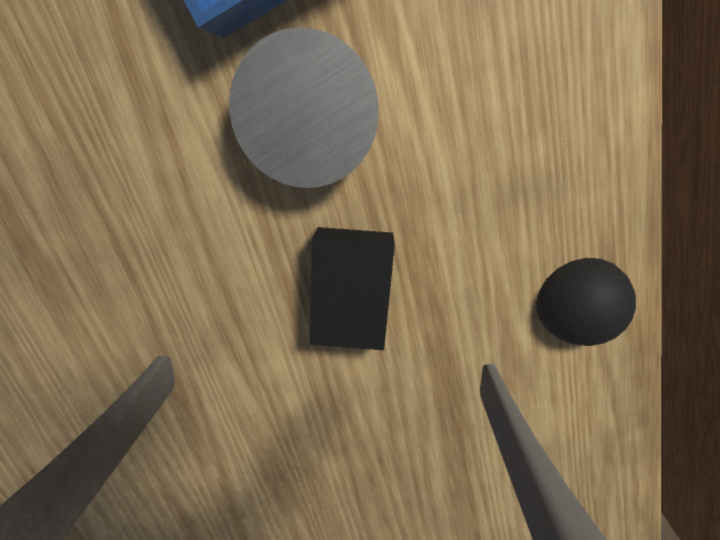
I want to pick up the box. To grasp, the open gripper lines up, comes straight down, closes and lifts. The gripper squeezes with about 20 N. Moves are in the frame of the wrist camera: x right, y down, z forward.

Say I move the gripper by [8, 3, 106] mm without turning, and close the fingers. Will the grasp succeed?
Yes.

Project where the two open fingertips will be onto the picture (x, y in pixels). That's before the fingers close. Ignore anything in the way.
[265, 333] and [442, 337]

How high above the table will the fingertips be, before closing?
10 mm
